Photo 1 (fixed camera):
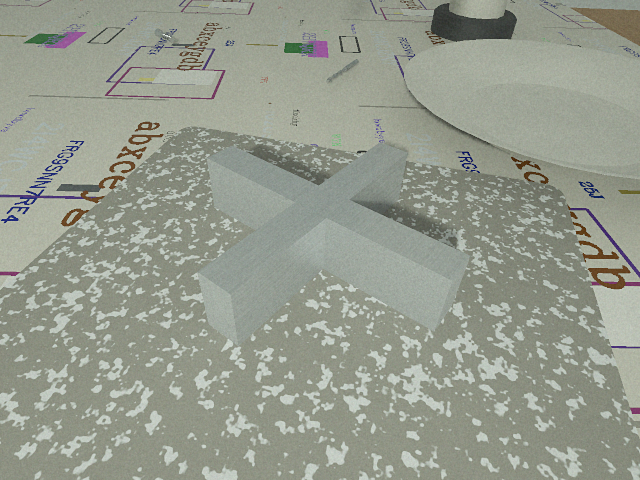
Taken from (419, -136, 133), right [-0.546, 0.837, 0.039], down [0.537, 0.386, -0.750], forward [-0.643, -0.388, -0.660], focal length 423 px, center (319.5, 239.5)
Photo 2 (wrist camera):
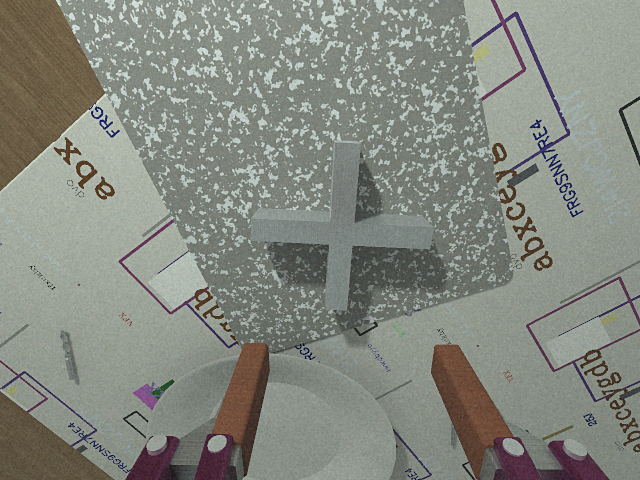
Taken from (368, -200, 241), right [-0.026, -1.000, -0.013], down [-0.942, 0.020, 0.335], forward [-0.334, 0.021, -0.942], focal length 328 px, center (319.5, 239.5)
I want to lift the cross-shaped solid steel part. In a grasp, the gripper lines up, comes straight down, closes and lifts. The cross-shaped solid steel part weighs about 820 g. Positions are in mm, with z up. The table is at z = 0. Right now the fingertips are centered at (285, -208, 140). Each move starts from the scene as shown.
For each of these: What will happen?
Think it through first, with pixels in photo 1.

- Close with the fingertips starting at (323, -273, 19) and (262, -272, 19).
Open fingertips: (173, 197) and (260, 144)
Their height above the table: 19 mm
Way in: clear.
The fingers overlap it by 9 mm from their tips.
Width at the pads: 15 mm
Once gripped, the pads press on it head-on.
Weight: about 820 g
Center of mass: (320, 227), 60 mm horizontally from the middle of where it's gripped
That's more twist than the pads can resist.
Answer: It swings in the fingers, since they grip too far from its center of mass.

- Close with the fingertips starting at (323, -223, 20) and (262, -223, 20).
Open fingertips: (258, 239) and (337, 173)
Their height above the table: 20 mm
Way in: a finger hits the cross-shaped solid steel part at (262, 225).
Answer: A finger hits the cross-shaped solid steel part on the way in.
